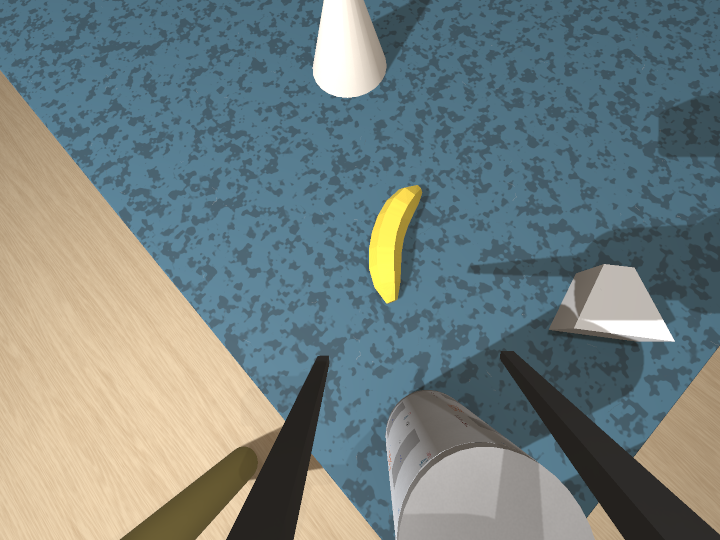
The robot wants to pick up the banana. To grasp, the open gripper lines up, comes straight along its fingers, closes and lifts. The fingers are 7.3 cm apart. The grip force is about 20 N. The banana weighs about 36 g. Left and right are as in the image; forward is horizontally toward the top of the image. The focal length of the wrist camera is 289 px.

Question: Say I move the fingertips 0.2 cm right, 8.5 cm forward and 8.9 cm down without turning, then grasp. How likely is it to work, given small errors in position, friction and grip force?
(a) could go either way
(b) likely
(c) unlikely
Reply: a
